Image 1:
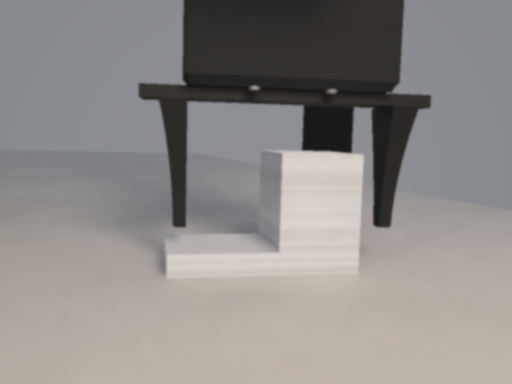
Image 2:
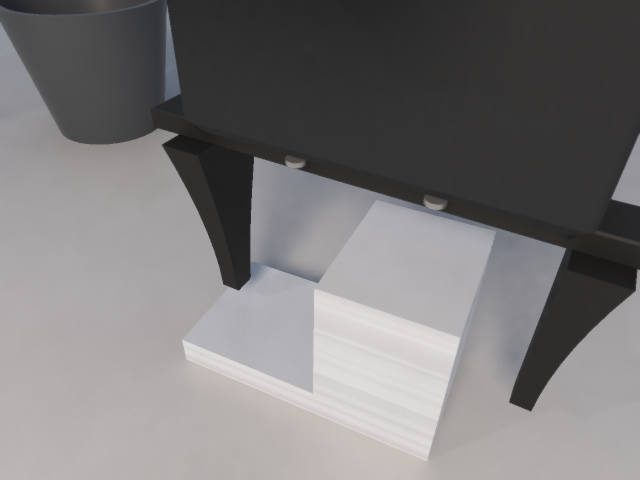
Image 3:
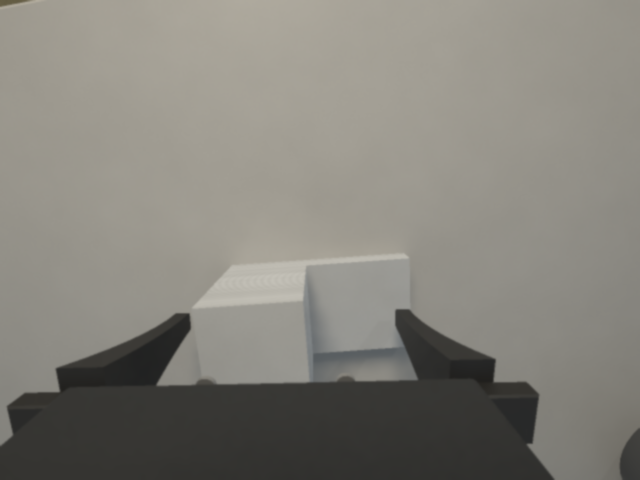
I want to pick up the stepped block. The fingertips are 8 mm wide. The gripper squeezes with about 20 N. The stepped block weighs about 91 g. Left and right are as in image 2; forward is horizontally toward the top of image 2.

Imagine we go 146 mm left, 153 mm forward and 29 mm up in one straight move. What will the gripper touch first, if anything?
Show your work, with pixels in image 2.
Path of the gripper's tip: (364, 333) to (58, 63)
Height above the table: 17 mm to 46 mm
After 18 mm, a finger hits the stepped block at (475, 288).
Answer: The stepped block
